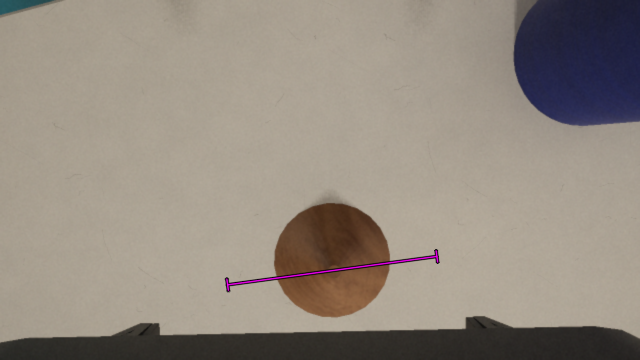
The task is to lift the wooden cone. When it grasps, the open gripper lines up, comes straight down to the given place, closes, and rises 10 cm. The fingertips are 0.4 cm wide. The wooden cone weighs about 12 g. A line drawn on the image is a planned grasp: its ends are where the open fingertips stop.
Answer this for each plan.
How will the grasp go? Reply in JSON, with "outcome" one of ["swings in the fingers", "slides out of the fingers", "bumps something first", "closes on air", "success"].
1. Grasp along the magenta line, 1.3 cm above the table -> {"outcome": "slides out of the fingers"}
